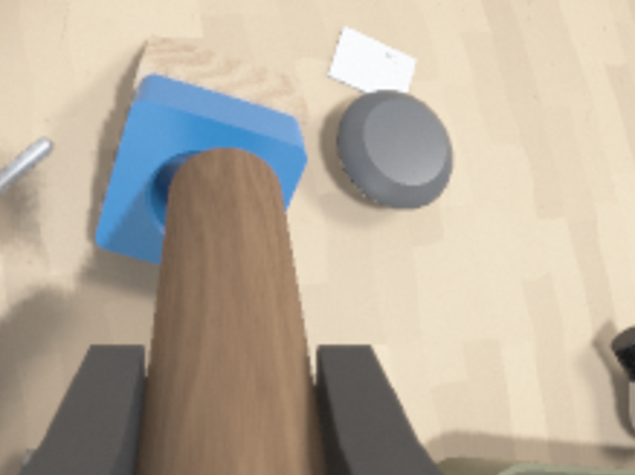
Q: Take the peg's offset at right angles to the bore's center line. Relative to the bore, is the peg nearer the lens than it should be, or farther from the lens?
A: Nearer
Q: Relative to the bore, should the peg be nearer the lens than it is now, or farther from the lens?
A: Farther
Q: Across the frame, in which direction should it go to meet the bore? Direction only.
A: left
